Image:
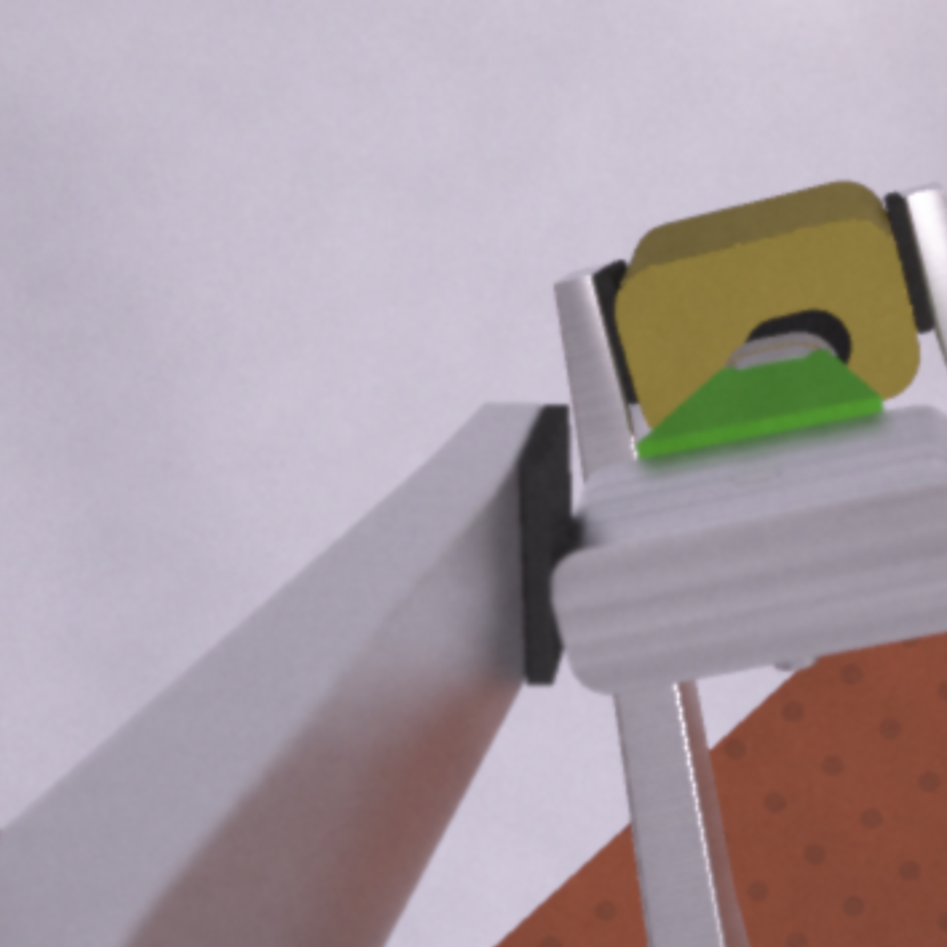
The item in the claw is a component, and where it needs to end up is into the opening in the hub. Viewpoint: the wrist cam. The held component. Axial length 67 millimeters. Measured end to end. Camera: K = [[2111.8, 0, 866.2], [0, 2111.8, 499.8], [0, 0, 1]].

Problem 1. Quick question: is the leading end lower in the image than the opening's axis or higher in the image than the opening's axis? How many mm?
higher, 3 mm
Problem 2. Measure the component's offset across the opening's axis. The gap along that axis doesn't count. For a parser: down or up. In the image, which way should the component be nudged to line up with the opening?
down
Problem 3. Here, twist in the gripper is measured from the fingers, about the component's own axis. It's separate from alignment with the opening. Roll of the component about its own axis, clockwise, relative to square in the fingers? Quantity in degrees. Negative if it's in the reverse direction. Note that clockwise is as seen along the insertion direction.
-12
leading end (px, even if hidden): x=781, y=374
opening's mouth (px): x=797, y=350
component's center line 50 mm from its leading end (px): x=774, y=520
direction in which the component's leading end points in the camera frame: [-0.03, -0.30, 0.95]
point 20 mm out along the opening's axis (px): x=798, y=393
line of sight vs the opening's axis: 13°
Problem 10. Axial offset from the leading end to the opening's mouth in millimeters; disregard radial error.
Hard to tell from nearly end-on: about 4 to 30 mm. A look from the side would help.
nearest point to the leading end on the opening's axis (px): x=798, y=398
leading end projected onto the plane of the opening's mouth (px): x=781, y=328
